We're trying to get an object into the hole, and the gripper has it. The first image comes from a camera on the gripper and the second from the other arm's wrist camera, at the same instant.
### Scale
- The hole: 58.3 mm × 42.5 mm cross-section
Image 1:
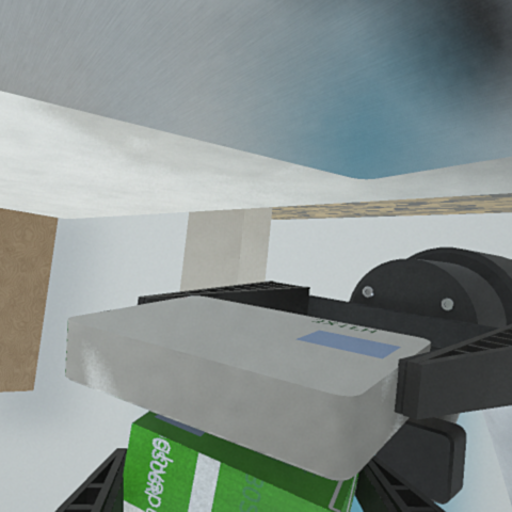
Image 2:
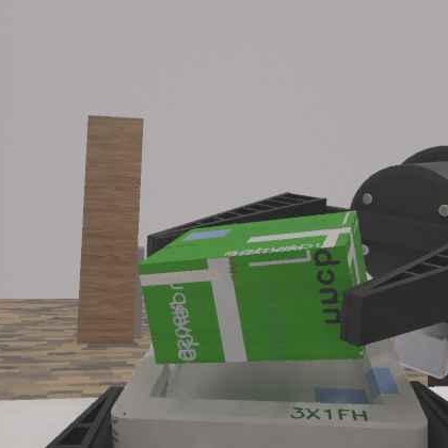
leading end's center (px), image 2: (270, 329)
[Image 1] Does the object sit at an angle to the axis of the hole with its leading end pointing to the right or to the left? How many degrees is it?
right, 7.0°
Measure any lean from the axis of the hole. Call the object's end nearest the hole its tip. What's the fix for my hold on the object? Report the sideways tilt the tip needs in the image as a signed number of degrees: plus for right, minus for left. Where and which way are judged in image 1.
-7.0°
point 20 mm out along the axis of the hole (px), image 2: (265, 297)
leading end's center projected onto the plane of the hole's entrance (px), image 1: (257, 384)
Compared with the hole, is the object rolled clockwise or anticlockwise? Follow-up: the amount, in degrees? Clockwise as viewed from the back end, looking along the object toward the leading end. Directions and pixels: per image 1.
clockwise, 11.0°
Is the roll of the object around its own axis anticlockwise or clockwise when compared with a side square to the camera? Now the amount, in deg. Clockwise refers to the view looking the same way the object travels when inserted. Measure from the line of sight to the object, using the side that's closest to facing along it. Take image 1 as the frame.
anticlockwise, 15.0°
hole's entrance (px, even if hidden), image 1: (238, 390)
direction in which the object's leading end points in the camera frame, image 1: [0.17, -0.98, -0.13]
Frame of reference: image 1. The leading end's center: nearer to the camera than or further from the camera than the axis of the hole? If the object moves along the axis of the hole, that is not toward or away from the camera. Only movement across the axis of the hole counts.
further
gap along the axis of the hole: 13.1 mm
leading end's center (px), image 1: (254, 431)
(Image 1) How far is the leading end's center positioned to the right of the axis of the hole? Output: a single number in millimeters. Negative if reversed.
+5.2
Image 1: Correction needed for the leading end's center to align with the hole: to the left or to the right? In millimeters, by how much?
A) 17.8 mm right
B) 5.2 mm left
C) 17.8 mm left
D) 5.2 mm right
B
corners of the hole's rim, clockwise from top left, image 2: (187, 331), (354, 334), (375, 400), (157, 393)
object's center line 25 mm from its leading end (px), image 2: (256, 245)
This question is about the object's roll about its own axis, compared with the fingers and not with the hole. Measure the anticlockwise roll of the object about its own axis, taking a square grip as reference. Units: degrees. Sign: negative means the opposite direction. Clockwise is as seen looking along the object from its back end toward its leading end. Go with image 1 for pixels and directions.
+25.4
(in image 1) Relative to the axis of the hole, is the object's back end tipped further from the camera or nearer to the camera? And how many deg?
further, 4.7°
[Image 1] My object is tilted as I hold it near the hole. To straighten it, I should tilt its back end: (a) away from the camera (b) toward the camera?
b
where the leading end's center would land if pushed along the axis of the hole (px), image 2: (271, 372)
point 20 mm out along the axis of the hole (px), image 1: (233, 464)
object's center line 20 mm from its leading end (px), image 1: (241, 497)
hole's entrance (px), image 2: (267, 360)
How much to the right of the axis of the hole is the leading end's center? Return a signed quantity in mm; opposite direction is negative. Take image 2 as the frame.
+1.2
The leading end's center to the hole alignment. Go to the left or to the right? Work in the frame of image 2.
left
